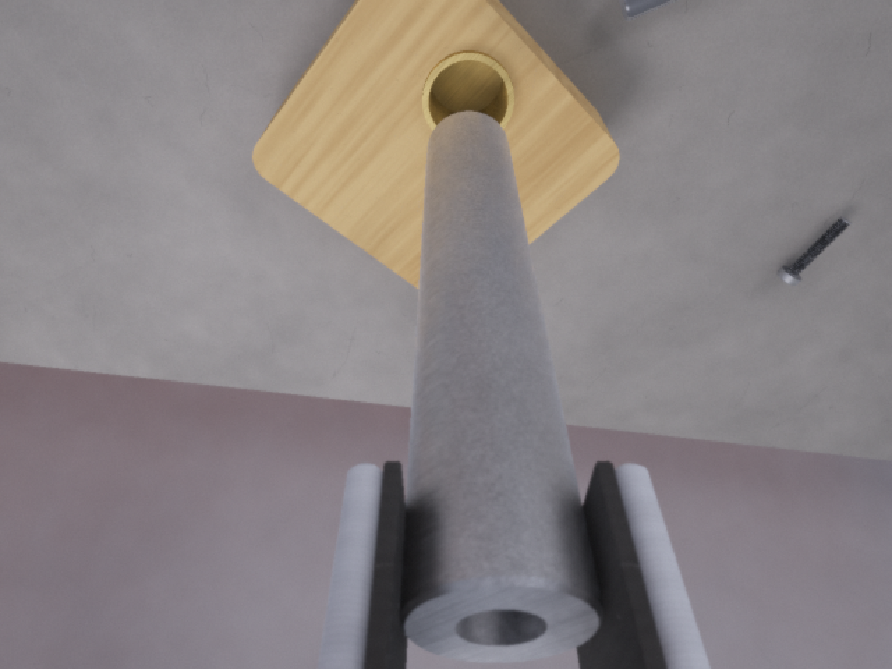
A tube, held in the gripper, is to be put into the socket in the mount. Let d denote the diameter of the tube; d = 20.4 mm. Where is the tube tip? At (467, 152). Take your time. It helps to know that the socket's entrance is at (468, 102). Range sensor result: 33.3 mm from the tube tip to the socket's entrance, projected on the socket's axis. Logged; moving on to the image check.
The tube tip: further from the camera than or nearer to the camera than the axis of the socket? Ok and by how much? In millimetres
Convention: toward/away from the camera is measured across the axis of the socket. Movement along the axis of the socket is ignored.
Further, 0.4 mm
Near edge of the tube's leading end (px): (464, 111)
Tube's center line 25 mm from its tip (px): (471, 201)
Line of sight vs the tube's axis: 24 degrees
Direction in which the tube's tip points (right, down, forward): [0.00, -0.67, 0.75]
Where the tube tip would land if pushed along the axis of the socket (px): (464, 104)
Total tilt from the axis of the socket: 0 degrees
